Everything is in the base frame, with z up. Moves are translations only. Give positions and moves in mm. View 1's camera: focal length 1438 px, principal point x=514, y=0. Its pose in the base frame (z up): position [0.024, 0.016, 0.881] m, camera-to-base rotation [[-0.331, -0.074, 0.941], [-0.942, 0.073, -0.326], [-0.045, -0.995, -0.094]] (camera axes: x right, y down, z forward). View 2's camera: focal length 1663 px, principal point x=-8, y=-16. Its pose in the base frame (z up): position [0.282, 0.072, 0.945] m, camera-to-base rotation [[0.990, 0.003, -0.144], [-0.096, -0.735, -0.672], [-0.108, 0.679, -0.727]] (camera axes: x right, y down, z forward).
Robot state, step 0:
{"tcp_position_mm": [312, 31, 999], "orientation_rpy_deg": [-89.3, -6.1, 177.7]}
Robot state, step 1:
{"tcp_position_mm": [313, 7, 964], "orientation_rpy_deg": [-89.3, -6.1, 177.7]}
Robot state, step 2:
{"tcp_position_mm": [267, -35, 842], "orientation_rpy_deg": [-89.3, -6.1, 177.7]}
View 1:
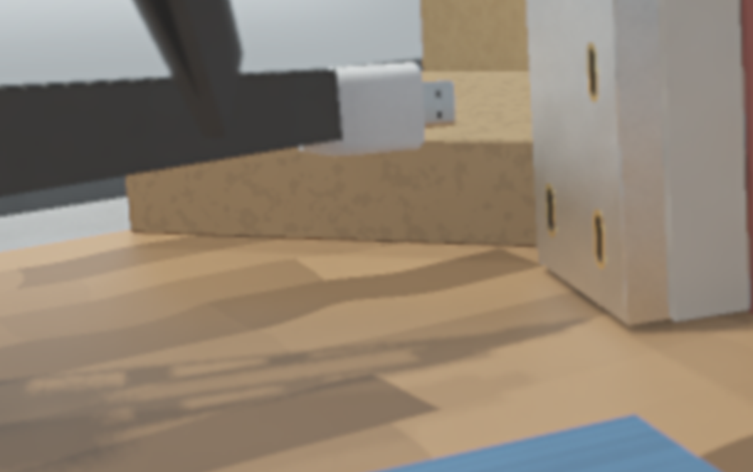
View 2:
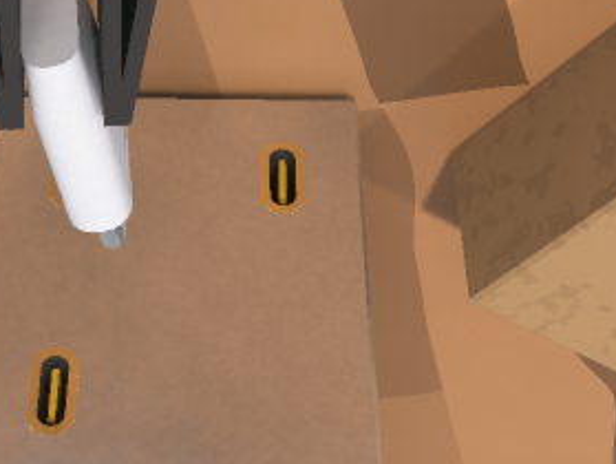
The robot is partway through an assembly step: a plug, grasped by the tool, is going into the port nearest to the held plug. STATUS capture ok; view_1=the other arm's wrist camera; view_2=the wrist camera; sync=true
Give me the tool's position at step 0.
[312, 31, 999]
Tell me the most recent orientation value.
[-89.3, -6.1, 177.7]
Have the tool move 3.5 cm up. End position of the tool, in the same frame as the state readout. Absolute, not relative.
[267, -35, 877]
